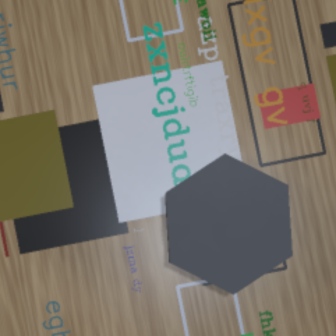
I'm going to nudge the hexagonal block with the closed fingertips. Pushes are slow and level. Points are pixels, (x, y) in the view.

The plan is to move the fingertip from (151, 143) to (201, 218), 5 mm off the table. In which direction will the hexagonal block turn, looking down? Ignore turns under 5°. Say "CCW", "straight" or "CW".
CCW
